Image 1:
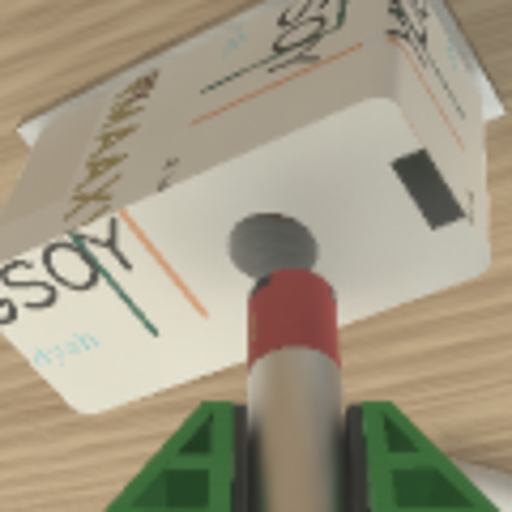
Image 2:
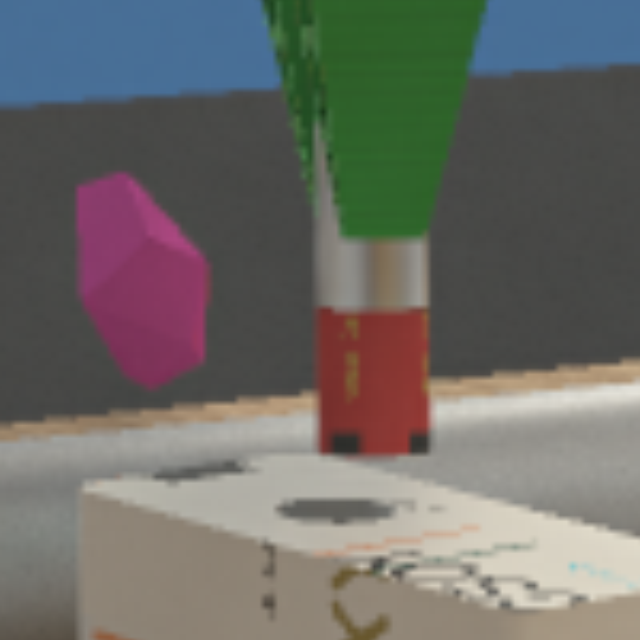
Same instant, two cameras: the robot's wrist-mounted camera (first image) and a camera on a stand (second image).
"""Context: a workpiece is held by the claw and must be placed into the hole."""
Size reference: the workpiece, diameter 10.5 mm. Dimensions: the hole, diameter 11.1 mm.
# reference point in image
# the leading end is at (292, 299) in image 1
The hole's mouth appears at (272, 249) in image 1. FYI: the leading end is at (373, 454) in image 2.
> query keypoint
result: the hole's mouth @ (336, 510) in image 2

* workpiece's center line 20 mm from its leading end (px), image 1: (296, 423)
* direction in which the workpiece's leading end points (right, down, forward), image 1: [0.00, -0.64, 0.77]
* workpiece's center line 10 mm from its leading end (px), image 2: (373, 345)
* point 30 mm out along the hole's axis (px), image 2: (340, 186)
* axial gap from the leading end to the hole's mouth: 4.6 mm
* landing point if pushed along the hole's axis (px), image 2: (372, 502)
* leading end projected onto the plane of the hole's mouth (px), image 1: (296, 274)

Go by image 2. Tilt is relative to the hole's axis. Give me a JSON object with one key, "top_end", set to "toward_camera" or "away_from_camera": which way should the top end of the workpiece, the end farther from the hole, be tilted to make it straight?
{"top_end": "toward_camera"}

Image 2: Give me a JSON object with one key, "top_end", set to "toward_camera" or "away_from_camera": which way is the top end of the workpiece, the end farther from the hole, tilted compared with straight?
{"top_end": "away_from_camera"}

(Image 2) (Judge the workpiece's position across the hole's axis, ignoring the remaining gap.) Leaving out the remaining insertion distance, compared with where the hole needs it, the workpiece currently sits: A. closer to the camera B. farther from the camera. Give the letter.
B

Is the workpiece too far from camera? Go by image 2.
Yes

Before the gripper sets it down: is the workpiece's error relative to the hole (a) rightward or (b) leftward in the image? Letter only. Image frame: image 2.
a
